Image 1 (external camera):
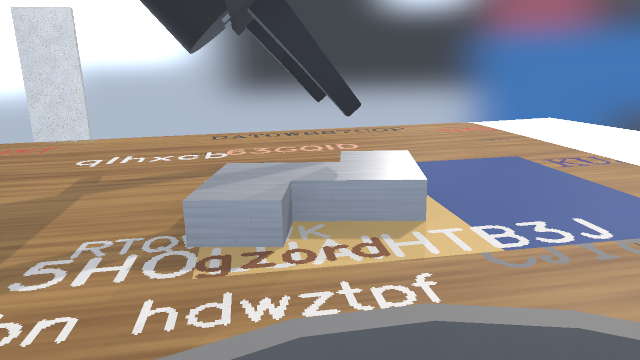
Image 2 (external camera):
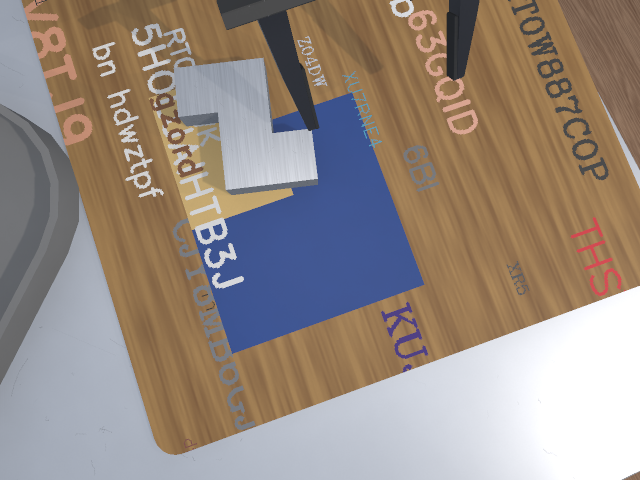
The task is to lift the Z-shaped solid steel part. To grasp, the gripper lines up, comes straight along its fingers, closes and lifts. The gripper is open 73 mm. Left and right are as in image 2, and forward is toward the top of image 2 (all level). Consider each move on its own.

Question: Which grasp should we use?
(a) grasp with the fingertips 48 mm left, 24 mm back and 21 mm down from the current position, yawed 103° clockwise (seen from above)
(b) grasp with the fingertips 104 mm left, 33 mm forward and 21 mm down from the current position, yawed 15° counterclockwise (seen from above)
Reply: (a)

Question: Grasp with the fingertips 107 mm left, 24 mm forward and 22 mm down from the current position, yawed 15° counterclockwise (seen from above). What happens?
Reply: It slips out as the fingers close.

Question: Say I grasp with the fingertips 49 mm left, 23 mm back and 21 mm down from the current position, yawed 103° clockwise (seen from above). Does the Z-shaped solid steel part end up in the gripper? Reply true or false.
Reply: true
